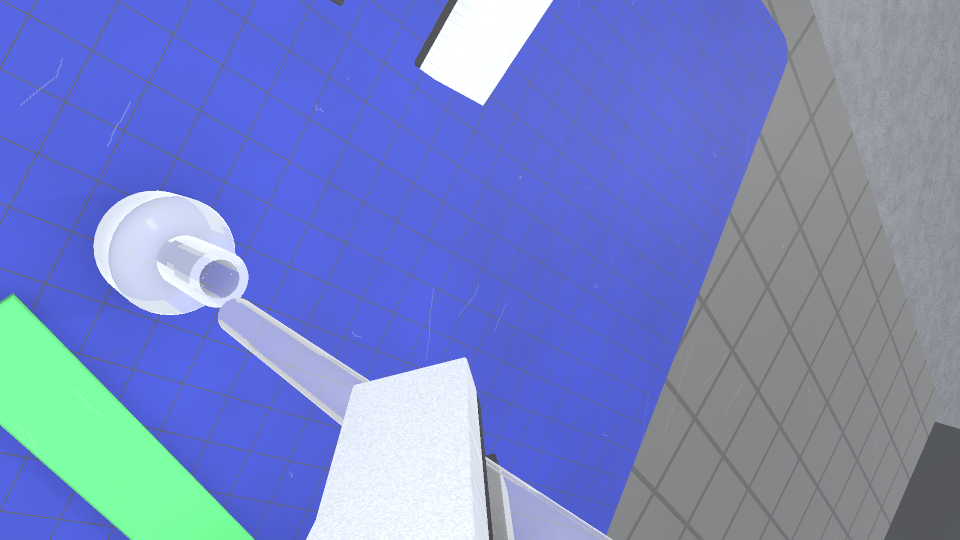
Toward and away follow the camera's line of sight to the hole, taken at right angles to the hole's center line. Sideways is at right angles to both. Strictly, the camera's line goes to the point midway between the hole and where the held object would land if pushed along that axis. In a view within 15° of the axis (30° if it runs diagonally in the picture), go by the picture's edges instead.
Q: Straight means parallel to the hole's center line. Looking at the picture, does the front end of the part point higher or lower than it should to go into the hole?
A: higher

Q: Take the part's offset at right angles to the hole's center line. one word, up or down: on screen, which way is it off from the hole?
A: down

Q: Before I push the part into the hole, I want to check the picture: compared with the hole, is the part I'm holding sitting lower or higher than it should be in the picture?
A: lower
